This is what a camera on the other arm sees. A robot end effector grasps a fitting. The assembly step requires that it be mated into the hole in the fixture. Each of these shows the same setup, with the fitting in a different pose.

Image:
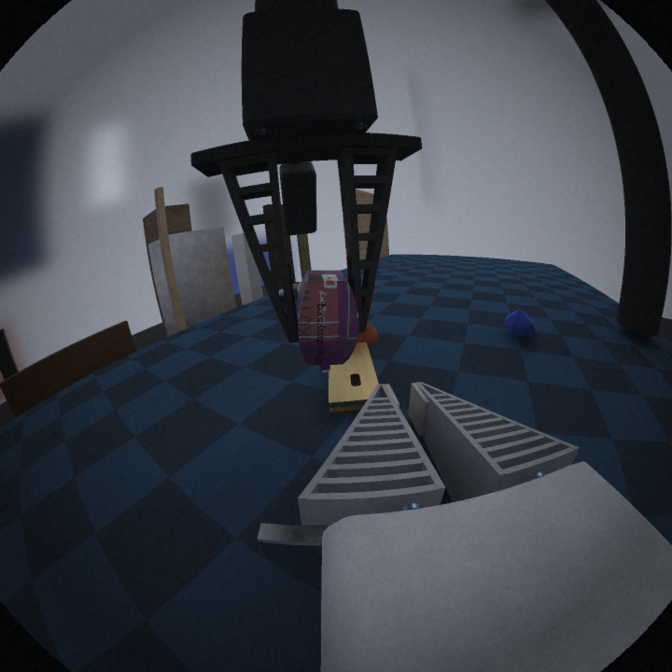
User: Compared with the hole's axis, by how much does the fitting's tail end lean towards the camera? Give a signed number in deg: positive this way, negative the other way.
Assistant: 5
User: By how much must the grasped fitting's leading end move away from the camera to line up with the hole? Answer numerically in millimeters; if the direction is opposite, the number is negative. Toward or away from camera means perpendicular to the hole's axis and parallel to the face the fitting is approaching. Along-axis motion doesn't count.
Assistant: 14.5
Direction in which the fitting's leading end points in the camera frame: [-0.04, 0.89, 0.45]
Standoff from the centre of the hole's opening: 19.0 mm

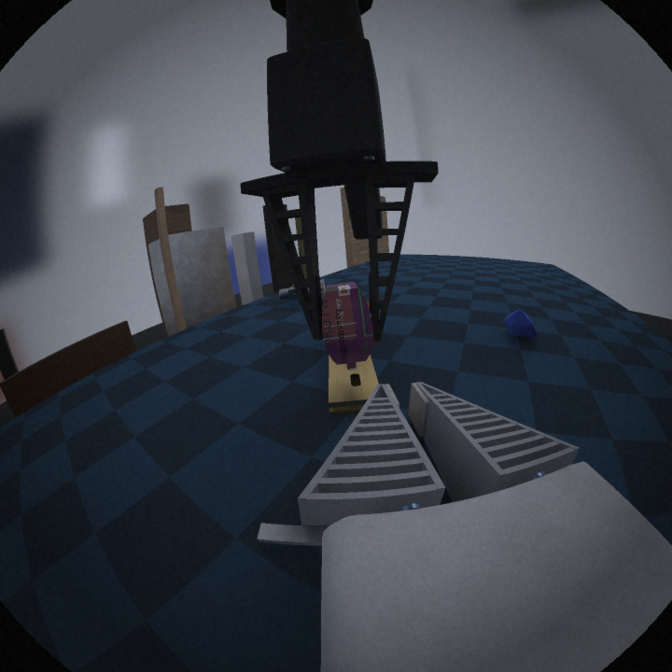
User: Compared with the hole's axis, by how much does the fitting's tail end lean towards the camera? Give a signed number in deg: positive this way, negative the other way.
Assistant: -1
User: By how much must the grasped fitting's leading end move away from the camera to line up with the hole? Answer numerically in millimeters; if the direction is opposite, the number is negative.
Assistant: -1.7
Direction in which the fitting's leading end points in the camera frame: [0.13, 0.93, 0.35]
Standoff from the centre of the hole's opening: 8.8 mm

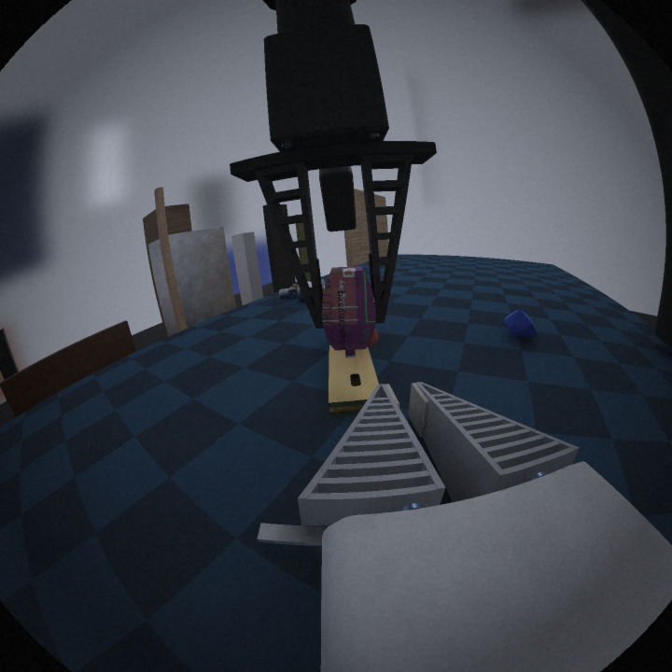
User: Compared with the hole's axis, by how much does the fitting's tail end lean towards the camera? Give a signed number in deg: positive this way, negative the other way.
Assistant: -1
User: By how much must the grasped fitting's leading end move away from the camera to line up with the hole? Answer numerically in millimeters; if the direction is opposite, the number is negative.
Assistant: 1.9
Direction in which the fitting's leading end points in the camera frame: [0.06, 0.93, 0.36]
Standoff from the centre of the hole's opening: 18.0 mm

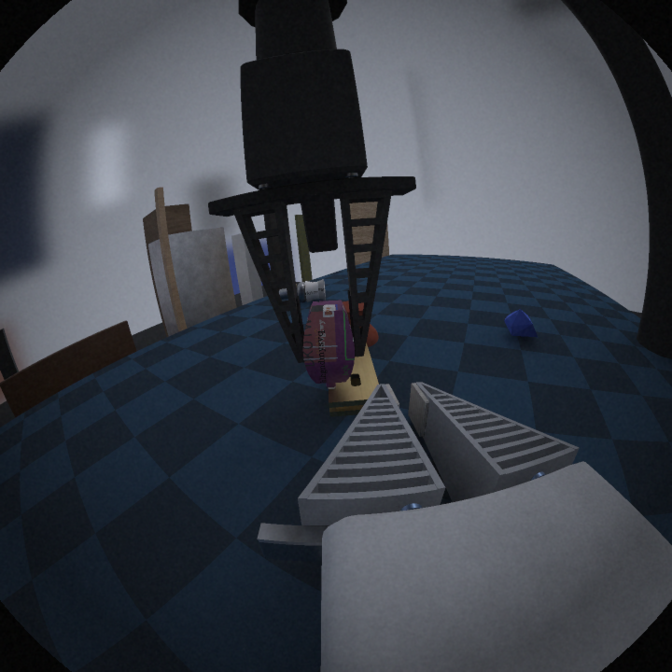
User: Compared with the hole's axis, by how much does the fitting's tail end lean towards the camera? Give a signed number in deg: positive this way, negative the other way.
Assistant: 0
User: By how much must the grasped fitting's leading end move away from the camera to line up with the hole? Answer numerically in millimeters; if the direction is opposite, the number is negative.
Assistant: 3.0
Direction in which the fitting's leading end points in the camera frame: [0.04, 0.93, 0.37]
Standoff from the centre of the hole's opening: 1.1 mm

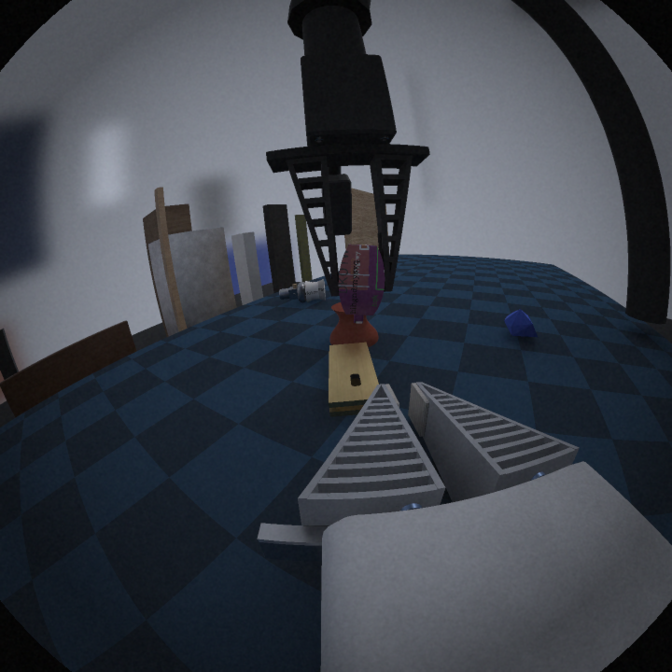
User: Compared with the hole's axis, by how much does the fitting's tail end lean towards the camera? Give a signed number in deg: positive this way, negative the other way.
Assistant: -2
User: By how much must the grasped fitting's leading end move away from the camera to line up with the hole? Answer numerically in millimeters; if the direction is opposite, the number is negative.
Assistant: -20.7
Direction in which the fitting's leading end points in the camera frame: [-0.03, 0.94, 0.35]
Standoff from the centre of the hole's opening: 28.3 mm

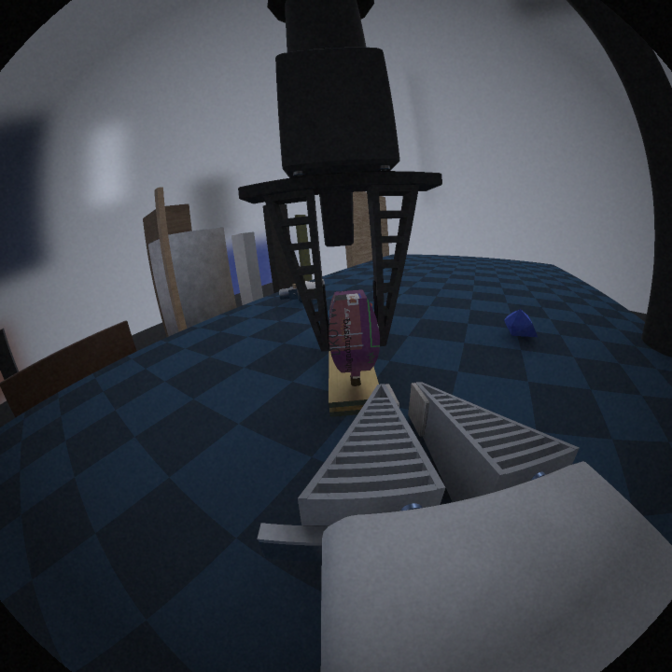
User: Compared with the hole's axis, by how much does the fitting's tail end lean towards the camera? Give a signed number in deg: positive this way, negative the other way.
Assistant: 0
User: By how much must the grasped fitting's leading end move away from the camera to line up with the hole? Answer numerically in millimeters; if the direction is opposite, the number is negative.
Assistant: 0.1
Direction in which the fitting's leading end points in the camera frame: [0.09, 0.93, 0.37]
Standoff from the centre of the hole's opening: 4.7 mm

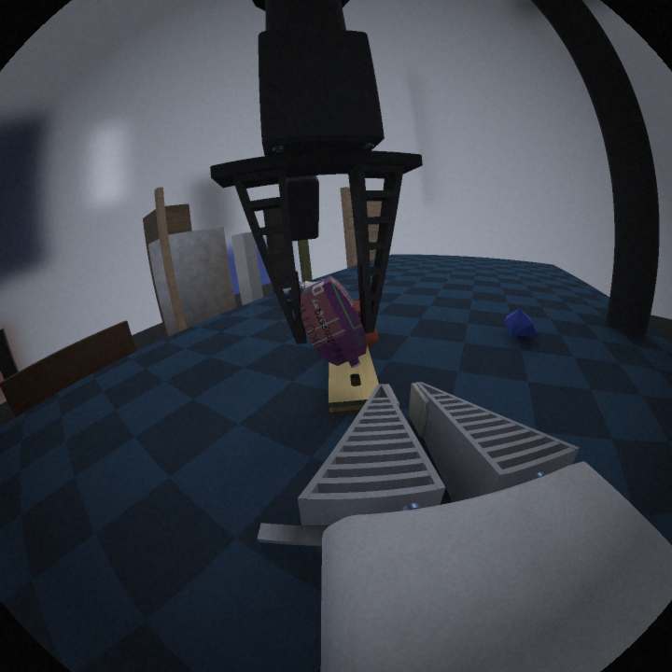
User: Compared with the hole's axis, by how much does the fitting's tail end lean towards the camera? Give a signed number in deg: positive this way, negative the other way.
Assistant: -1
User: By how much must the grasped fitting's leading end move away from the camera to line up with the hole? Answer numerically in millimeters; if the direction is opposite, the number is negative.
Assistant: 5.9
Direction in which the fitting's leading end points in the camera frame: [0.43, 0.84, 0.32]
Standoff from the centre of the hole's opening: 14.8 mm

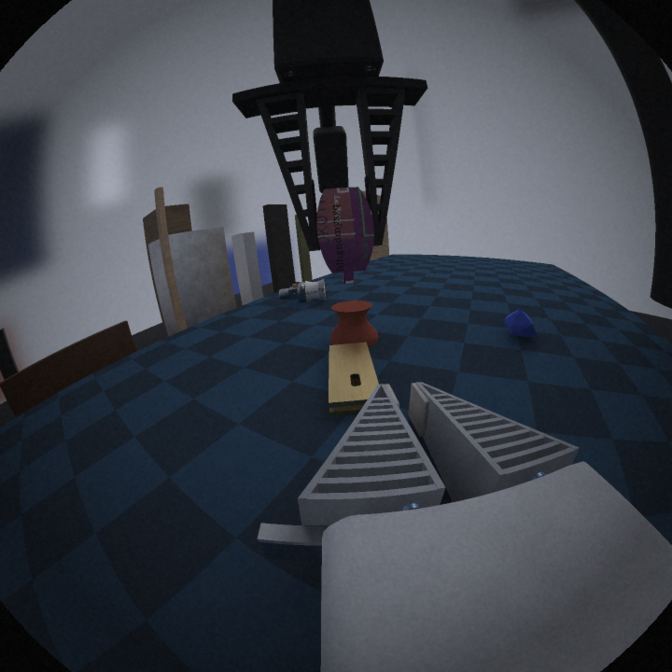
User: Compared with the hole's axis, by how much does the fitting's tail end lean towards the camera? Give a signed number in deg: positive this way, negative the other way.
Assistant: 0
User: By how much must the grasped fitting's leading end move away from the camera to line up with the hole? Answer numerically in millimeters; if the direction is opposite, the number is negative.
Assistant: 0.0
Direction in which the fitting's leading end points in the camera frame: [0.09, 0.92, 0.37]
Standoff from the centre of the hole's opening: 56.1 mm
